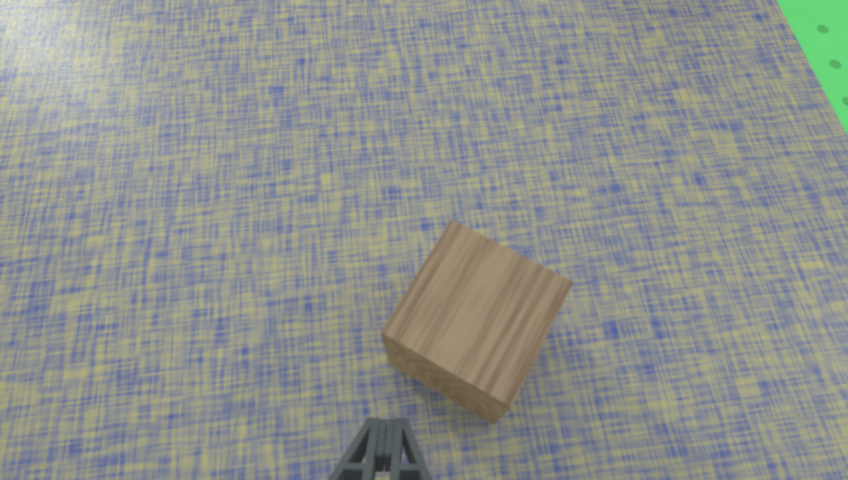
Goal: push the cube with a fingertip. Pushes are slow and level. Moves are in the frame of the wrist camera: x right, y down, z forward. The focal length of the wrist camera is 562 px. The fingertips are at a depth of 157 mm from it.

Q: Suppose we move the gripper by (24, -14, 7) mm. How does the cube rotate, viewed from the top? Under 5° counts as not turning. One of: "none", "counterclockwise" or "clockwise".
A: counterclockwise
